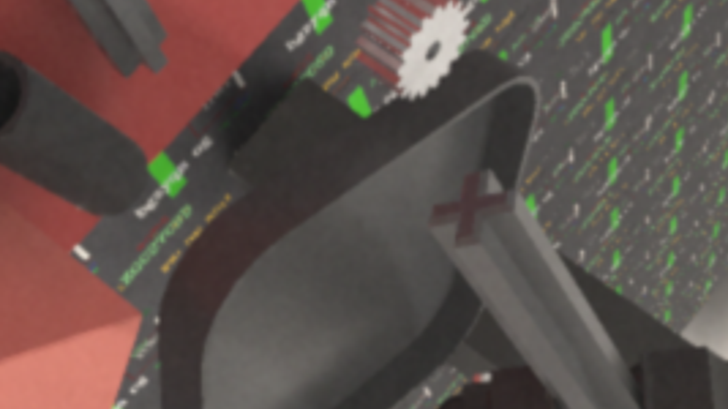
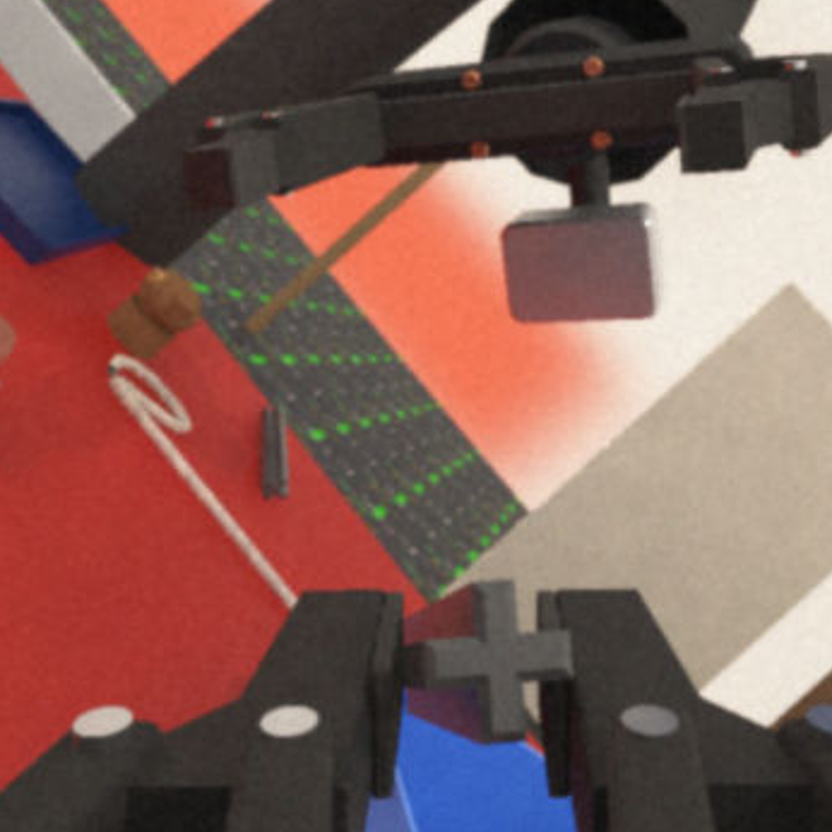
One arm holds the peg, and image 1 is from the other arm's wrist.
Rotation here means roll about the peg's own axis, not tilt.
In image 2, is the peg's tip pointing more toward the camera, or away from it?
away
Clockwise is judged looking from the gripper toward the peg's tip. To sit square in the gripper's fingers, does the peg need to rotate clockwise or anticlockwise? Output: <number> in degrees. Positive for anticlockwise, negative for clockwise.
-4
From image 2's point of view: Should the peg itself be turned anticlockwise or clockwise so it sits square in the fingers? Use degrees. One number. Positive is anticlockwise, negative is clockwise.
-4
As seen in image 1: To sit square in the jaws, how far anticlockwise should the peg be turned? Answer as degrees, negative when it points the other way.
4
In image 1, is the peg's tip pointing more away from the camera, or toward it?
toward
